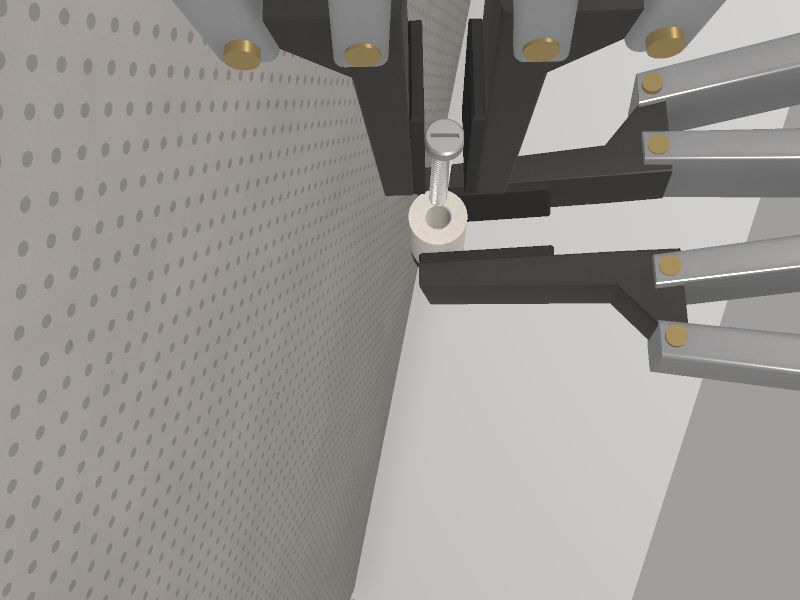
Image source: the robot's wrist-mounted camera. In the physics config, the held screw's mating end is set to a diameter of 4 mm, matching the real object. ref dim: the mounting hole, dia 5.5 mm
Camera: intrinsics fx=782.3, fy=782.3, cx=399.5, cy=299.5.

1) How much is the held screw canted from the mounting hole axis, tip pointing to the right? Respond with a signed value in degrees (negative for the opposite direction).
-2

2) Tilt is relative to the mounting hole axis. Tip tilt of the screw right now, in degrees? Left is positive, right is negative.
+2°

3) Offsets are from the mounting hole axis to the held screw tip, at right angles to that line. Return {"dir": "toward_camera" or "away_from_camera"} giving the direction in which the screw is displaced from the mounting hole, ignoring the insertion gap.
{"dir": "away_from_camera"}

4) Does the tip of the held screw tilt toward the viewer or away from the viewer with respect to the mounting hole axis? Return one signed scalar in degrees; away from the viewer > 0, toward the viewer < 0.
-1

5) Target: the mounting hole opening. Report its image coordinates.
[437, 216]

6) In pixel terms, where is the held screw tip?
[437, 198]

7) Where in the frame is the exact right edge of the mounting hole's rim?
[450, 216]

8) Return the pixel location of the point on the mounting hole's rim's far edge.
[438, 205]

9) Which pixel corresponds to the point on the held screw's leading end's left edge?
[428, 198]

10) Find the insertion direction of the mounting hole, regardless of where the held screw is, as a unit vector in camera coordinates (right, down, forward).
[0.04, 0.25, 0.97]

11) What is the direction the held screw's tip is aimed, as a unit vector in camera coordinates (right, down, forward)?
[0.00, 0.27, 0.96]

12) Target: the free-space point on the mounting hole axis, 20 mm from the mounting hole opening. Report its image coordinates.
[438, 181]

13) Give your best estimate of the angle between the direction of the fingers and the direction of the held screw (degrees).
3°

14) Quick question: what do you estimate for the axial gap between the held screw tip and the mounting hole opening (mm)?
1.8 mm

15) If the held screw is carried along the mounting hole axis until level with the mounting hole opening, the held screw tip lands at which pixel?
[437, 201]

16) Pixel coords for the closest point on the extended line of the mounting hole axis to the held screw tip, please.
[437, 213]
